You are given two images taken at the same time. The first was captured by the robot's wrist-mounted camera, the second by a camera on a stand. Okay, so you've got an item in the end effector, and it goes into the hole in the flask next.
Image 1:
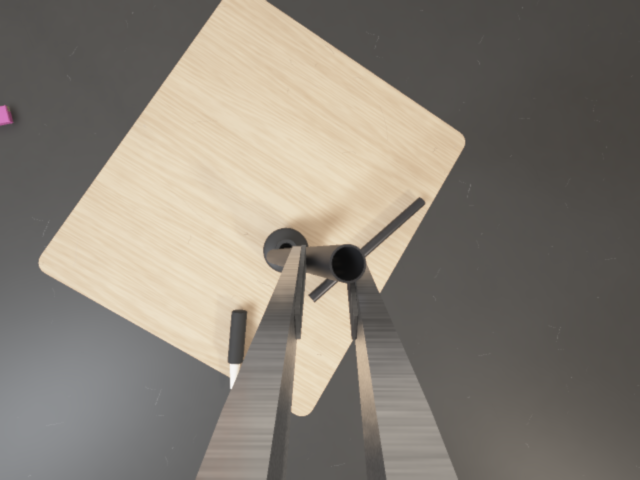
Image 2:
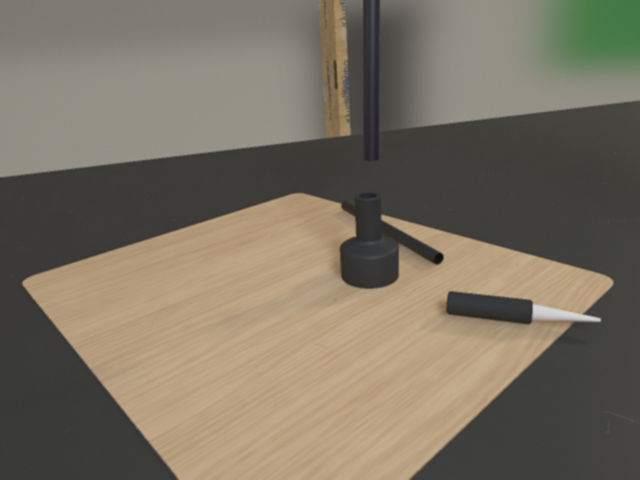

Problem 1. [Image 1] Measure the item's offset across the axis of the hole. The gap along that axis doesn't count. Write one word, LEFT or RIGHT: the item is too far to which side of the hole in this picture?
LEFT
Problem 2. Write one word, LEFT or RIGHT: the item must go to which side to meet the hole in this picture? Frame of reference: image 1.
RIGHT
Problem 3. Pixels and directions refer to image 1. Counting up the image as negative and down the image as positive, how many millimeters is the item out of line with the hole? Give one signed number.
+4.9 mm
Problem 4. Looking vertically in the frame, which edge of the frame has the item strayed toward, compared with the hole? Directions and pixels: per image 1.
The bottom edge
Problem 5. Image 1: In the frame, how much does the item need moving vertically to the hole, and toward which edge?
4.9 mm, toward the top edge
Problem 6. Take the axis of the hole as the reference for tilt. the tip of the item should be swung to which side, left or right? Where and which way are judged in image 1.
right
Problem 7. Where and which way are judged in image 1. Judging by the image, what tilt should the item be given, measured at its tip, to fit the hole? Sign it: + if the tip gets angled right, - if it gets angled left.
9°
